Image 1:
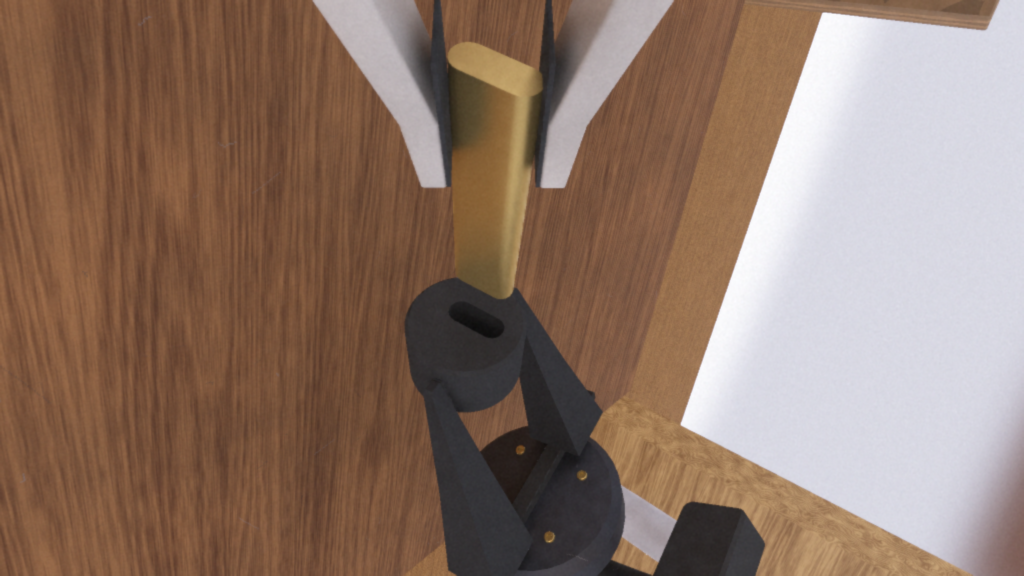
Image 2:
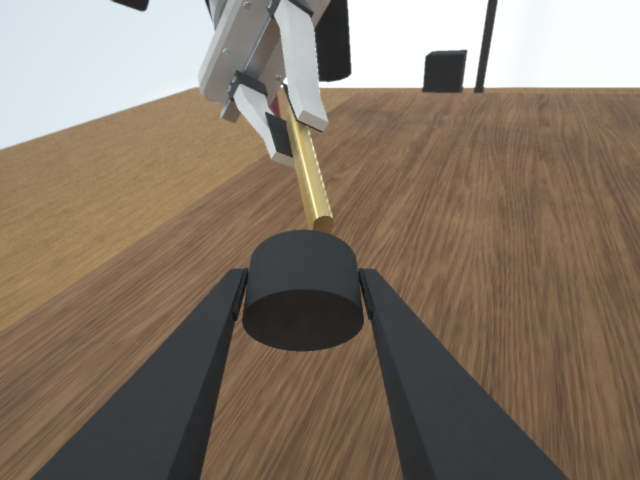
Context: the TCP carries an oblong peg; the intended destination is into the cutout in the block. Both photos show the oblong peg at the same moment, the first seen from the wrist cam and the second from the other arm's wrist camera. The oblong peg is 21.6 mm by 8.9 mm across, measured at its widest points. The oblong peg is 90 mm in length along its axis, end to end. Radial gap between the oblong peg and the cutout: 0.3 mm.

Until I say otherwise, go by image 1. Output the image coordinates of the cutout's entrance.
[476, 319]
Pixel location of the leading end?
[484, 279]
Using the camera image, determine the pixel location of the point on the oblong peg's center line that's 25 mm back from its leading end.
[486, 239]
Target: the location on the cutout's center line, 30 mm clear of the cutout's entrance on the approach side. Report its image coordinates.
[478, 264]
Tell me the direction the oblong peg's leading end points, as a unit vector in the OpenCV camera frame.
[-0.07, 0.47, 0.88]
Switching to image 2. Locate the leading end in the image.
[322, 231]
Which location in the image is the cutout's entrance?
[310, 260]
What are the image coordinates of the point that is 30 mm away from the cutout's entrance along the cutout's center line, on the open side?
[310, 211]
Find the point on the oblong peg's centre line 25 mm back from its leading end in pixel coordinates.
[312, 192]
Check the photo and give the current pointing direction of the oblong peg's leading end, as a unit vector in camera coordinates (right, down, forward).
[0.18, 0.79, -0.59]
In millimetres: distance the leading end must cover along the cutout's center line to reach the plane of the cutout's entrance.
17 mm
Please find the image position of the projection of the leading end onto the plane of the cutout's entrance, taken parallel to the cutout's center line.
[323, 261]
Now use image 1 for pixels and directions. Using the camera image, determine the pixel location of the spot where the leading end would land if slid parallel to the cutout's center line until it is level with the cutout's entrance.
[482, 308]
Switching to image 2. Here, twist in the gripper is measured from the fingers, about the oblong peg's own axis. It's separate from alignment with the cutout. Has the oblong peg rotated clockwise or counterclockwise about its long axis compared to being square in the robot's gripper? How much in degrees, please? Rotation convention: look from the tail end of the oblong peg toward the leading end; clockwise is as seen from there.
29.6 degrees clockwise
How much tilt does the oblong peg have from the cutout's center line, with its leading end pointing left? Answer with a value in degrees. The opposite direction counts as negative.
-9.0
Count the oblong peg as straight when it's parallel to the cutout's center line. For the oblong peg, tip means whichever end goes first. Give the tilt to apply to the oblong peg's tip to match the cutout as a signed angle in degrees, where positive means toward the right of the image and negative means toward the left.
-9.0°
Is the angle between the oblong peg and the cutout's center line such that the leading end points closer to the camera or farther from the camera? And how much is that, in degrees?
6.2 degrees farther
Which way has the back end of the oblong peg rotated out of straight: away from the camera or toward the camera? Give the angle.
Toward the camera, 6.2°
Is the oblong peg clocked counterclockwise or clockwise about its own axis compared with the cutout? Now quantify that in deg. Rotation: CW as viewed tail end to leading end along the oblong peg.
2.7 degrees counterclockwise
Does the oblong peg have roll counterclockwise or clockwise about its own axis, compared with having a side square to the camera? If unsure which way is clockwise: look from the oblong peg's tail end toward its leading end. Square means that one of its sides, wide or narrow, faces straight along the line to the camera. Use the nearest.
Counterclockwise
